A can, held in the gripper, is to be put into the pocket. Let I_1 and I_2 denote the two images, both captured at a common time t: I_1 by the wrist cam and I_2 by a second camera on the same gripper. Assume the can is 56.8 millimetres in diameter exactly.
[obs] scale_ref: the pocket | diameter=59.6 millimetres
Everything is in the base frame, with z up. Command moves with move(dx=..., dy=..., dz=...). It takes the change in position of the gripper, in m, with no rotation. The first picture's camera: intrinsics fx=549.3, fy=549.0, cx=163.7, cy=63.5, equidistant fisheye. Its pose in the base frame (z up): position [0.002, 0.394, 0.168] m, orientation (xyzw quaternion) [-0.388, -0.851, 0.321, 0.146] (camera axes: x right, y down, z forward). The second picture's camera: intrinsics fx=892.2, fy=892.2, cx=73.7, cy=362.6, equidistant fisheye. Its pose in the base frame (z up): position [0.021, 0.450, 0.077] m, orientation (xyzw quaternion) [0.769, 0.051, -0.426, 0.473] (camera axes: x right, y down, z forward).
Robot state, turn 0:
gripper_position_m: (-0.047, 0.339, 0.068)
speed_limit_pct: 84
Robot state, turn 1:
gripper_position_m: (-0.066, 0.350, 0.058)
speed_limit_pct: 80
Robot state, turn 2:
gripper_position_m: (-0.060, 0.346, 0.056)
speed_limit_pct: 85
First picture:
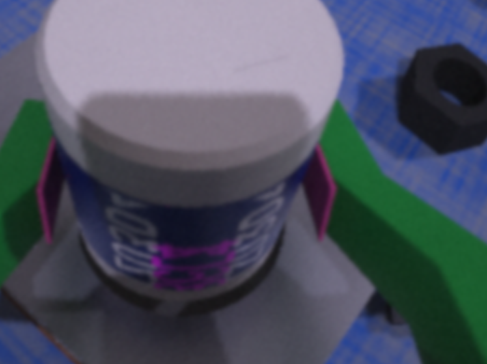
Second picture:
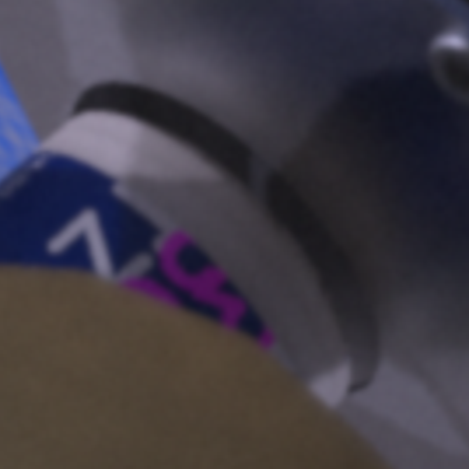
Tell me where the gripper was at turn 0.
(-0.047, 0.339, 0.068)

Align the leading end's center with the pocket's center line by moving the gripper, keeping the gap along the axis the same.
move(dx=0.001, dy=0.002, dz=0.000)

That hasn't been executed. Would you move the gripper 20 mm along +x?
move(dx=0.020, dy=0.000, dz=0.000)
